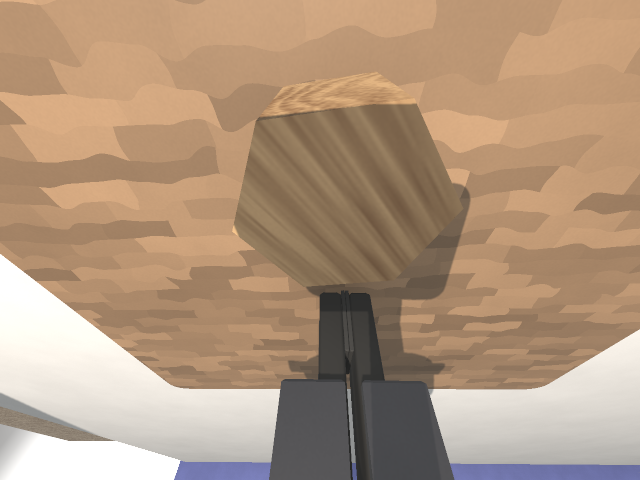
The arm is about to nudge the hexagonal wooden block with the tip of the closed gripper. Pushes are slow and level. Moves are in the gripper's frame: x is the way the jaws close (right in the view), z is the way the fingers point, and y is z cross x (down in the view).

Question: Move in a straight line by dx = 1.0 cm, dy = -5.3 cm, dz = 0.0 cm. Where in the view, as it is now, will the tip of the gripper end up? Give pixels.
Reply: [387, 206]

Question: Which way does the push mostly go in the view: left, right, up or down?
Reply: up

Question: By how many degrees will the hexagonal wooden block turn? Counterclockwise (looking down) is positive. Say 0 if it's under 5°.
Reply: 20
